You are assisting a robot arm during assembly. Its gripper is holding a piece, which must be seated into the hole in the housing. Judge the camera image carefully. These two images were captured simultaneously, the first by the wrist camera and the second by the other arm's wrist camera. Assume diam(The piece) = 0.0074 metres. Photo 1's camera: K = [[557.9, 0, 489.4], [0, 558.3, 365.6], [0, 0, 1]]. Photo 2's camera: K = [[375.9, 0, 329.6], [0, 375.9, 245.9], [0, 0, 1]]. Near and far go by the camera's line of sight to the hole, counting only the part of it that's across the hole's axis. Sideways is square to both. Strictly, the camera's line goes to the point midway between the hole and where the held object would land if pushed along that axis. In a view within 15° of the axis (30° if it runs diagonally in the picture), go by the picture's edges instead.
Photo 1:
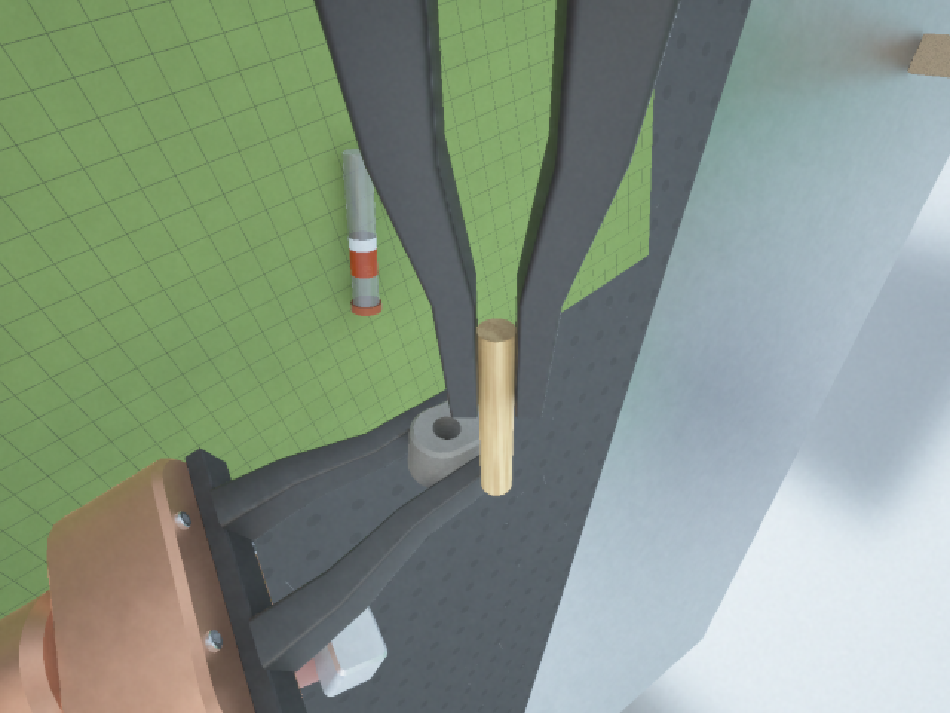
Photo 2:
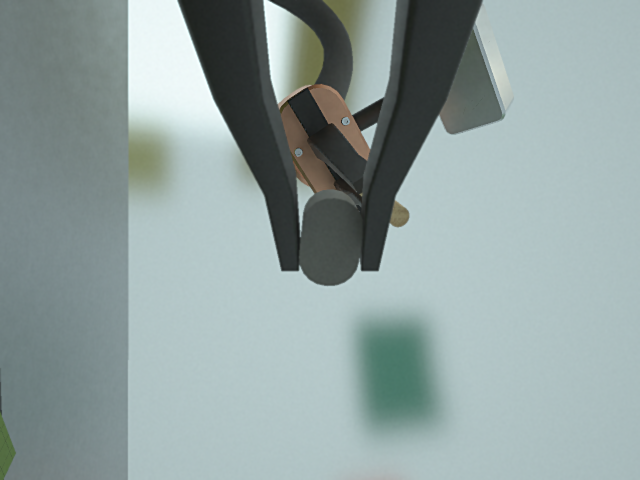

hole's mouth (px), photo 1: [446, 428]
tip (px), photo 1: [496, 482]
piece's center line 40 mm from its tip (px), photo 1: [496, 354]
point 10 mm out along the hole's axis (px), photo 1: [450, 404]
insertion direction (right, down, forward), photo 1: [-0.14, 0.70, 0.70]
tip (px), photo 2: [399, 217]
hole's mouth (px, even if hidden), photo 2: [330, 220]
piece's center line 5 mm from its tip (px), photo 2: [394, 212]
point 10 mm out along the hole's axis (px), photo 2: [329, 213]
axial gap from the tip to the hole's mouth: 5.7 mm
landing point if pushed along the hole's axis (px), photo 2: [403, 221]
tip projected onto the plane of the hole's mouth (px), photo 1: [493, 495]

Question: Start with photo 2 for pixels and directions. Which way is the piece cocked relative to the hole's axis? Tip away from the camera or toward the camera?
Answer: away

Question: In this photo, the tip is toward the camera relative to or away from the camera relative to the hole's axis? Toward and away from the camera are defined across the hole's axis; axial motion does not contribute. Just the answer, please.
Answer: away

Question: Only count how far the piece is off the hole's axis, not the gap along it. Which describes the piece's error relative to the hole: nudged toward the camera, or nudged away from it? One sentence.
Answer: It's nudged away from the camera.

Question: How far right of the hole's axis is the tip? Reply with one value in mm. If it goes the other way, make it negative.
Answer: 19.9

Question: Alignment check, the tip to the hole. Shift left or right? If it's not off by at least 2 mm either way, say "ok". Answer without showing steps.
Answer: left
